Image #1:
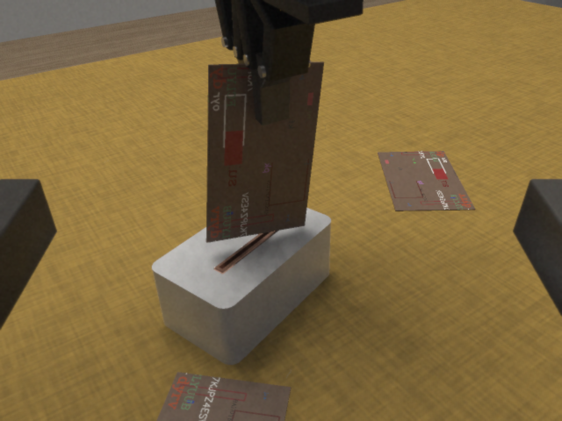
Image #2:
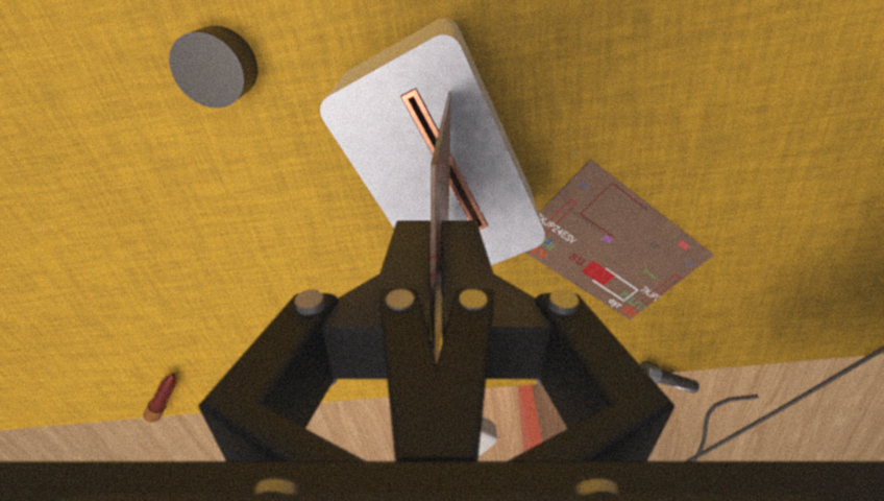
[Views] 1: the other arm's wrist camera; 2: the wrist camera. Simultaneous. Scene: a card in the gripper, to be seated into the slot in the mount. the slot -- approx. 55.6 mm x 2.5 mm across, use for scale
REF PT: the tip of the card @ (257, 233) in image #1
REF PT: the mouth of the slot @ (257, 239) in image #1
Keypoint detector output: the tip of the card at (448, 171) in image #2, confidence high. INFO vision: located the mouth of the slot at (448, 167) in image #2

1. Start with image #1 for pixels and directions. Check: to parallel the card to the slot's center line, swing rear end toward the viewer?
yes
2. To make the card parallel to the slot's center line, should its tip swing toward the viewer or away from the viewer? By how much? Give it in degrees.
away, 4°
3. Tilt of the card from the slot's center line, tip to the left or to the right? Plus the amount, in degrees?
left, 6°
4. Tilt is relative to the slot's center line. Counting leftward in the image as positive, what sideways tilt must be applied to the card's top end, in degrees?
6°
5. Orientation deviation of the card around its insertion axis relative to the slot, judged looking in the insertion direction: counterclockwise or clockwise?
clockwise
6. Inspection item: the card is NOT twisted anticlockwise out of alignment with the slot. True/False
True
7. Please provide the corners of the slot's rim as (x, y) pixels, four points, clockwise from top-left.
(218, 267), (288, 214), (292, 215), (222, 269)
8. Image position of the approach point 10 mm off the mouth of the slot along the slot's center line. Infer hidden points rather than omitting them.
(256, 223)
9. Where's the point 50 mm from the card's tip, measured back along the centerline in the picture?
(263, 141)
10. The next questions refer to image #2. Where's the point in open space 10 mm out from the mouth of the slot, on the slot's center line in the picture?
(448, 179)
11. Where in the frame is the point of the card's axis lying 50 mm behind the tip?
(441, 228)
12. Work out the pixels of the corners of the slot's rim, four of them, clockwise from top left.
(407, 98), (413, 95), (482, 225), (477, 227)
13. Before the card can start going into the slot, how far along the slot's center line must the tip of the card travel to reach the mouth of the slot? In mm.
3.7 mm
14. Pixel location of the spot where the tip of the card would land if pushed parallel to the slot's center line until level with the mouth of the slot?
(448, 167)
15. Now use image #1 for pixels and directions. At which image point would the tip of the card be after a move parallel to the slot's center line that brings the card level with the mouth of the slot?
(257, 239)
